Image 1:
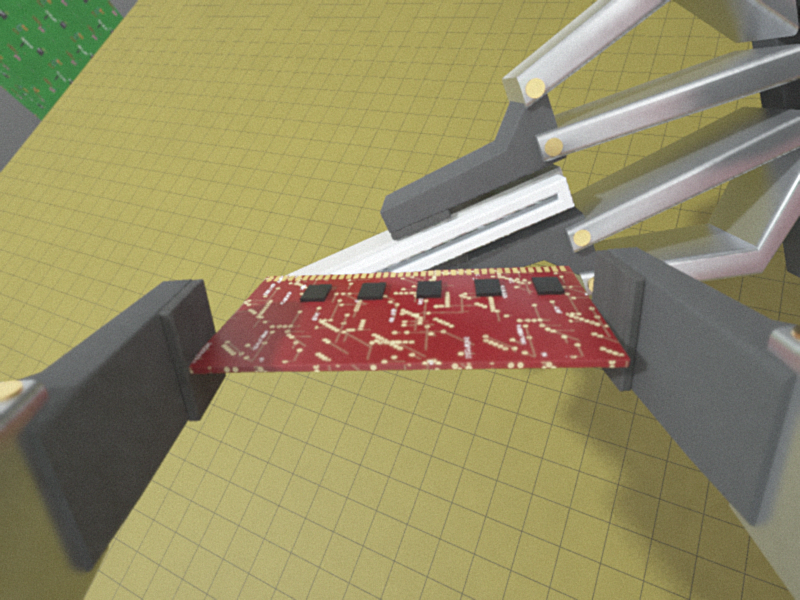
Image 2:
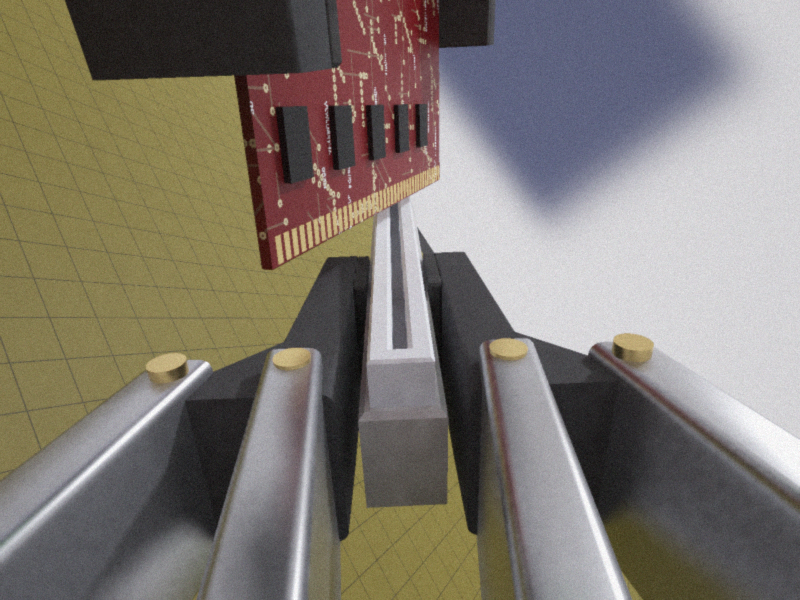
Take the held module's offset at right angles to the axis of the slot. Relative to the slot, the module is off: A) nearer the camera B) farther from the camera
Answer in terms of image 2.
B
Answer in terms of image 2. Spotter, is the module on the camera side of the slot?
No
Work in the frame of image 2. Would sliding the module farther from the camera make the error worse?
Yes
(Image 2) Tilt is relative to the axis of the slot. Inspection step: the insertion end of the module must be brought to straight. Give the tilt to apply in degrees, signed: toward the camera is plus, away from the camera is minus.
-6°
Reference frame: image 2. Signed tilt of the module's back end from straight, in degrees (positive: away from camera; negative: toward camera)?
+6°
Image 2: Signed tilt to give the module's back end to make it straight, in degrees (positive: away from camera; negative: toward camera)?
-6°
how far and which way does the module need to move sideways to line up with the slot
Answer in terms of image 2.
2.1 mm right
